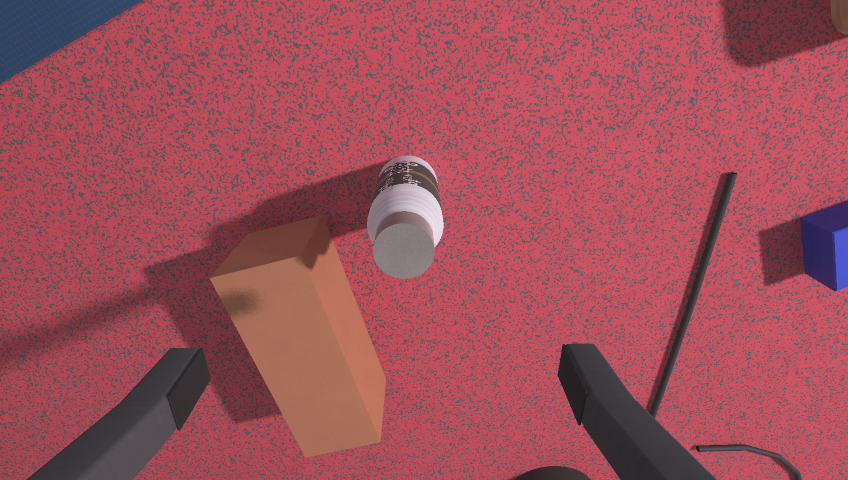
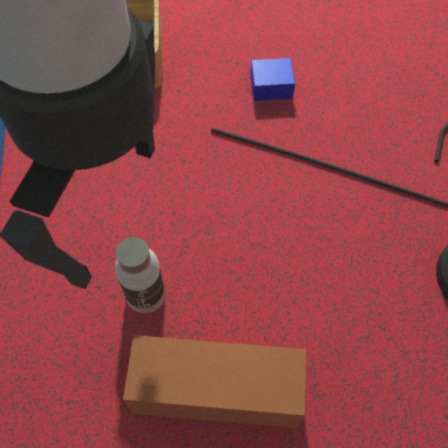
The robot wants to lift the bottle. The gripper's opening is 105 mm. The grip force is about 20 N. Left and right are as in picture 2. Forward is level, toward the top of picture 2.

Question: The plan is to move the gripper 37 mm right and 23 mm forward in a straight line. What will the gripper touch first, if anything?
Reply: Nothing
